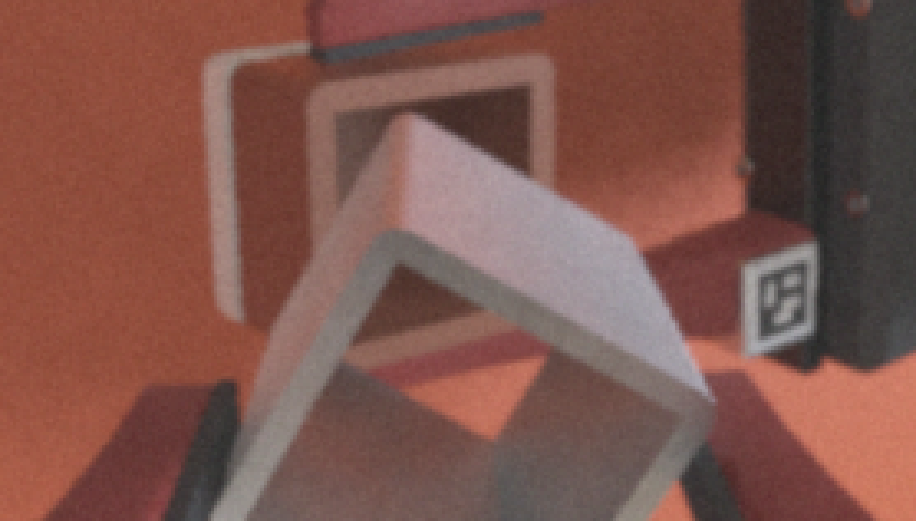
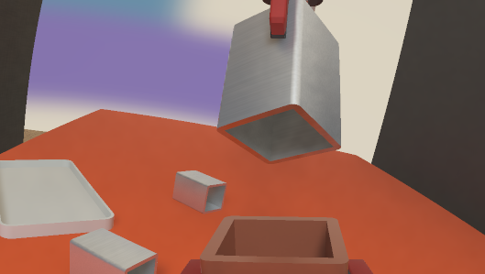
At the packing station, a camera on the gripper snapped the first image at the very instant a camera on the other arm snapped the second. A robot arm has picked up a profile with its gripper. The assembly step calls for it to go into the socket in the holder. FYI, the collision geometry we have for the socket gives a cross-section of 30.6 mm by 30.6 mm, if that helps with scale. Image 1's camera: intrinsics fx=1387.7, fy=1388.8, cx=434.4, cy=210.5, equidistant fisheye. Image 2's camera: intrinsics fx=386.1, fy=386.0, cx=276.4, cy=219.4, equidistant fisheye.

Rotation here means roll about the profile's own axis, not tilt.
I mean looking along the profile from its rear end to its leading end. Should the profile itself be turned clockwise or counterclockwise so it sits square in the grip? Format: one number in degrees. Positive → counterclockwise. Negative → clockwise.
31
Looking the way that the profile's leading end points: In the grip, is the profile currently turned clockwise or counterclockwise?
clockwise
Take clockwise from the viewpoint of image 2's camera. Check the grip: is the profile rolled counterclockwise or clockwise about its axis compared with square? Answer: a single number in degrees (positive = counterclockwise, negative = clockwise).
31
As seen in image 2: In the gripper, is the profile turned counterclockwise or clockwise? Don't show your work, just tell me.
counterclockwise
